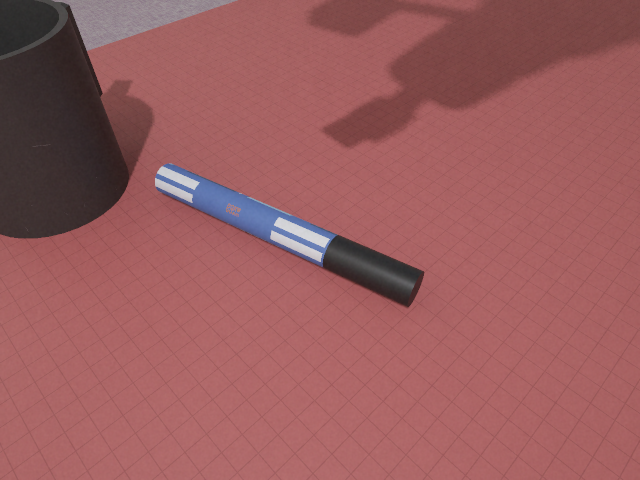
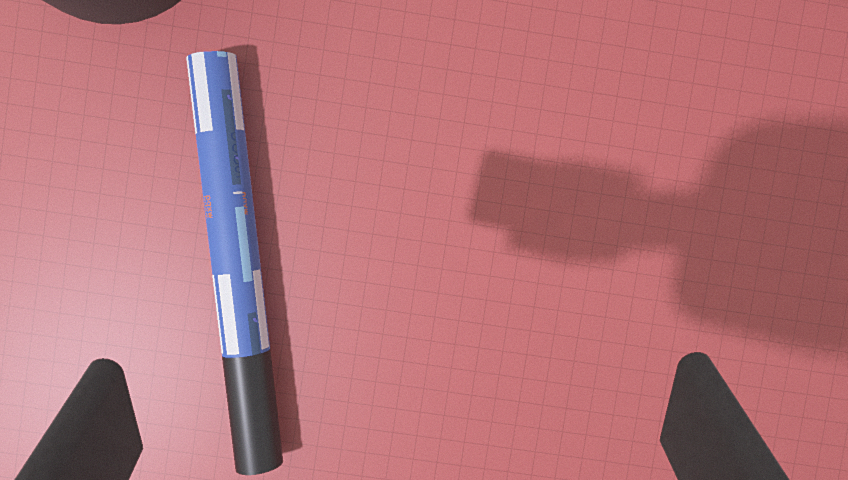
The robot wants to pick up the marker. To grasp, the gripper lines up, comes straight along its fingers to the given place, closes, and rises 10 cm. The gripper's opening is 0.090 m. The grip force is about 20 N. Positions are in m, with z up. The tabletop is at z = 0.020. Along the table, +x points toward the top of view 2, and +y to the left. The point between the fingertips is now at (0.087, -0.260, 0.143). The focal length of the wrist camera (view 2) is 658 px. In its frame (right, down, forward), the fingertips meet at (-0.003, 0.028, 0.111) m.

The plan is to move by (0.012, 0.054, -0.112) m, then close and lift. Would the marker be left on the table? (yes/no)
no

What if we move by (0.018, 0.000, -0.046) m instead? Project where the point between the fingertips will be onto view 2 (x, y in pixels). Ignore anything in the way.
(403, 270)

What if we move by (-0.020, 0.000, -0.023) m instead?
(404, 464)

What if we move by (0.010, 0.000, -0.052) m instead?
(404, 299)
